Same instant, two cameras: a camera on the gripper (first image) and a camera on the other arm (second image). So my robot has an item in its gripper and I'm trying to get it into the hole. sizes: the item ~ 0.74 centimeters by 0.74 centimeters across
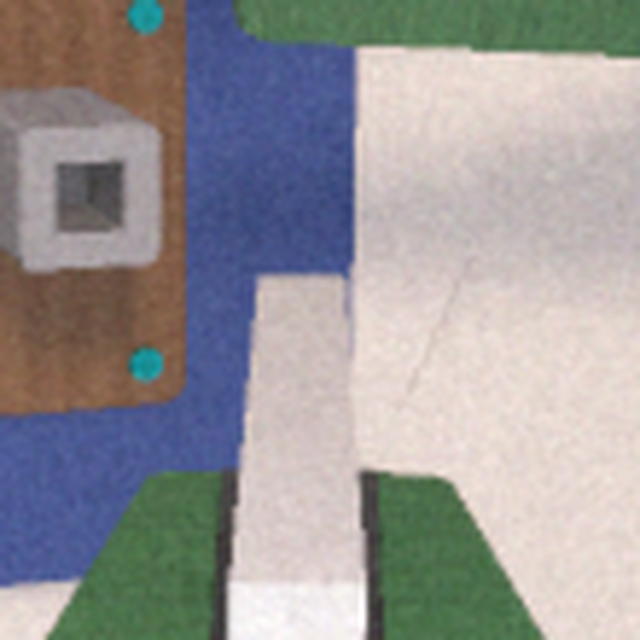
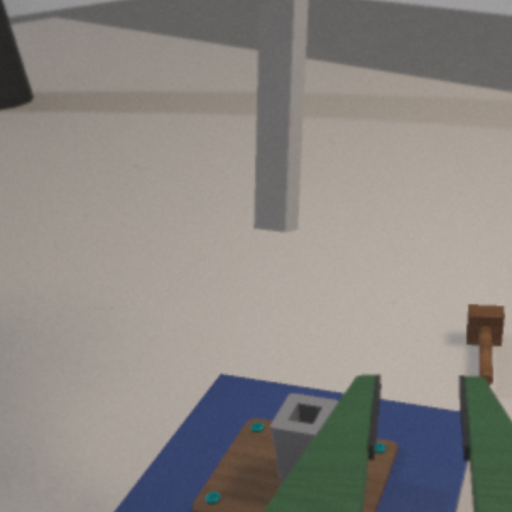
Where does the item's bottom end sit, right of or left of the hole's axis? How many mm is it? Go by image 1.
3.2 mm right

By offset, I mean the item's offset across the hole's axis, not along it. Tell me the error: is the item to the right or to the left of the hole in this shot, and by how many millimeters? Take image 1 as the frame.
To the right, 3.2 millimeters
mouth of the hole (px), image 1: (90, 197)
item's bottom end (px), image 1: (301, 319)
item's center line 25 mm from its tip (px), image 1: (300, 392)
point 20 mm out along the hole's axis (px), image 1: (142, 234)
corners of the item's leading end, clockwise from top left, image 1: (258, 276), (344, 277), (343, 361), (258, 360)
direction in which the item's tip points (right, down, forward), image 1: [0.00, -0.26, 0.97]
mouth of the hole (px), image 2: (305, 413)
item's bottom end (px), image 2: (276, 229)
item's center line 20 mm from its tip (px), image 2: (279, 135)
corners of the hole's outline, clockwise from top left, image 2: (297, 402), (322, 407), (313, 424), (287, 420)
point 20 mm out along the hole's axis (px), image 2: (298, 356)
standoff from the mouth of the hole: 57.9 mm
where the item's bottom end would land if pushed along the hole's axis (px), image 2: (301, 420)
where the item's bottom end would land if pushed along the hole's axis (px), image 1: (119, 195)
